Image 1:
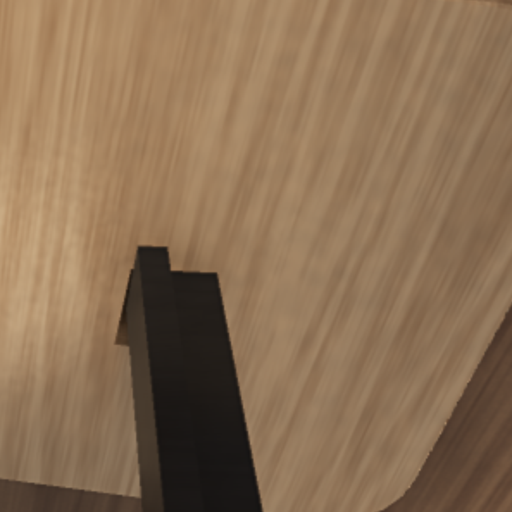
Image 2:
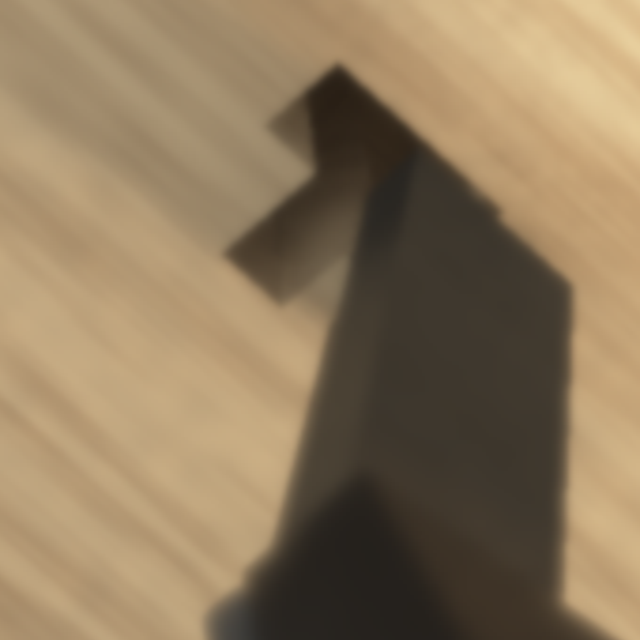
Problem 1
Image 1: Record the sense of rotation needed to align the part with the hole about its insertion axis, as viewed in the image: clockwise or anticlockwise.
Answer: clockwise
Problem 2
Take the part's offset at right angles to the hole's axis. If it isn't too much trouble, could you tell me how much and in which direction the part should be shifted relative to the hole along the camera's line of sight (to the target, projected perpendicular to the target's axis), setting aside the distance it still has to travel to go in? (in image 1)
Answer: 6.1 mm away from the camera
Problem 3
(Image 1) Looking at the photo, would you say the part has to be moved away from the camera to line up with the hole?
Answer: Yes
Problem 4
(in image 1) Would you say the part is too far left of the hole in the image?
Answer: No
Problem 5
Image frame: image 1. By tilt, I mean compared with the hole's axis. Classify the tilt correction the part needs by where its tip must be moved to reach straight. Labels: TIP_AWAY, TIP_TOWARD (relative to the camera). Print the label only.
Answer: TIP_AWAY
